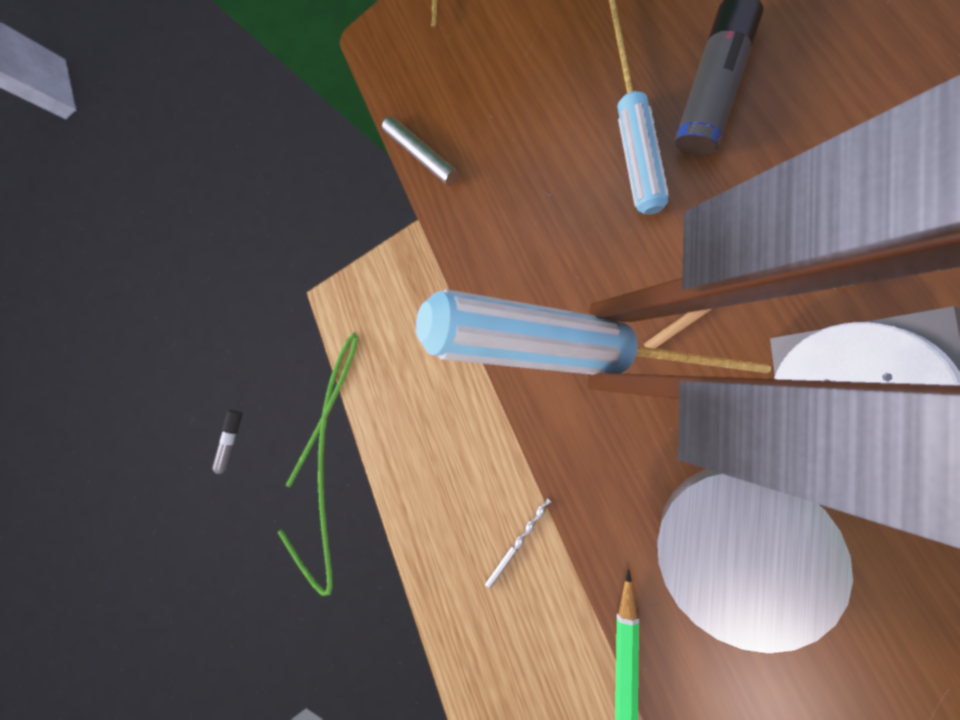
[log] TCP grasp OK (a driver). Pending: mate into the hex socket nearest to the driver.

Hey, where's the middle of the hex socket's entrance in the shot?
(826, 382)

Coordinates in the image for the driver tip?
(767, 368)

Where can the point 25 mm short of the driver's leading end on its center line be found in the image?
(725, 363)

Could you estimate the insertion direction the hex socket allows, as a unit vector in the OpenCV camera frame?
[0.85, 0.03, 0.52]

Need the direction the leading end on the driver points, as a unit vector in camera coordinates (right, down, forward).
[0.87, 0.09, 0.49]

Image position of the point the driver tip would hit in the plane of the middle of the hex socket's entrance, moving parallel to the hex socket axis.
(825, 371)

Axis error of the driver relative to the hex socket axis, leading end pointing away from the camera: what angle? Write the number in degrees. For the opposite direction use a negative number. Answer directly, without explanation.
-2.1

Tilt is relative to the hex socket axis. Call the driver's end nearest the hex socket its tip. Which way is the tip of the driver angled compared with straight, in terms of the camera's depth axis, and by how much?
Toward the camera, 2.1°

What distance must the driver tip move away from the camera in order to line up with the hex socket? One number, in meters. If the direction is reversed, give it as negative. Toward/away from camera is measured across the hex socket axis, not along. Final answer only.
-0.0005

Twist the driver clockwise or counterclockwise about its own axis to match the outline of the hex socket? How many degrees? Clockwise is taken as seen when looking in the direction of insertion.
Hard to tell from this view: probably between 19.0° clockwise and 13.0° counterclockwise. A closer look or another angle would help.

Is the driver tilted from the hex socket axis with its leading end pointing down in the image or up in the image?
down

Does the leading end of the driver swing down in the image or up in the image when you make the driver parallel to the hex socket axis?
up
